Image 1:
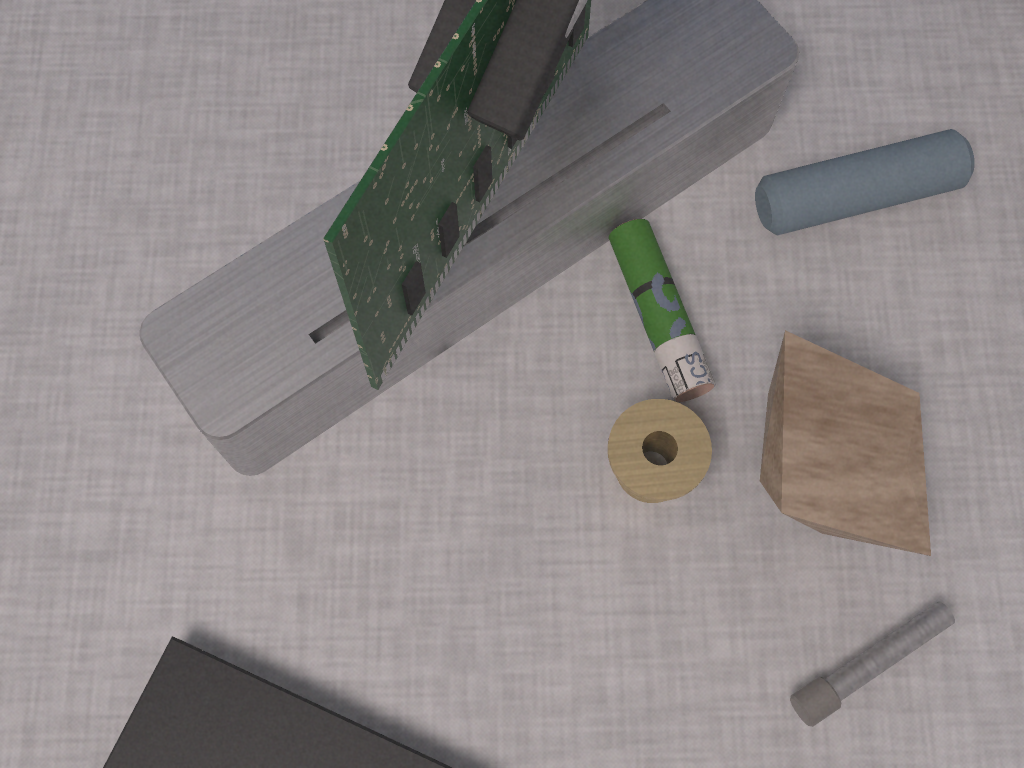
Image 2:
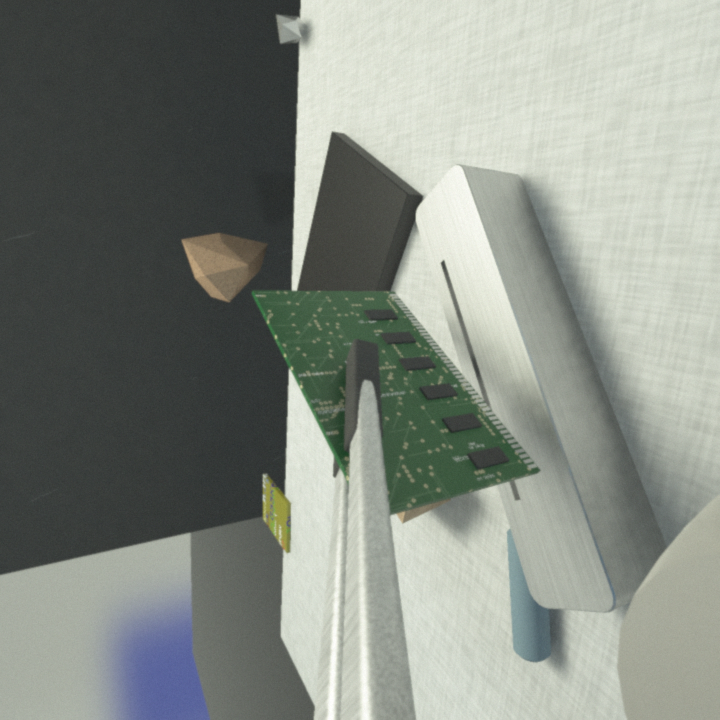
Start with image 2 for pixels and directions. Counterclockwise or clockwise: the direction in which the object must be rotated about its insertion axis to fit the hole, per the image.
clockwise
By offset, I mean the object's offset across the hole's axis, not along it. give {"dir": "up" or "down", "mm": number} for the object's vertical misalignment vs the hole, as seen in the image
{"dir": "up", "mm": 2.1}
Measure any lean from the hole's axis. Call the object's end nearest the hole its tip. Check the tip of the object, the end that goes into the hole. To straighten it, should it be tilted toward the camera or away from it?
Toward the camera
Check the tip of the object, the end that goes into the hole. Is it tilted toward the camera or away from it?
Away from it
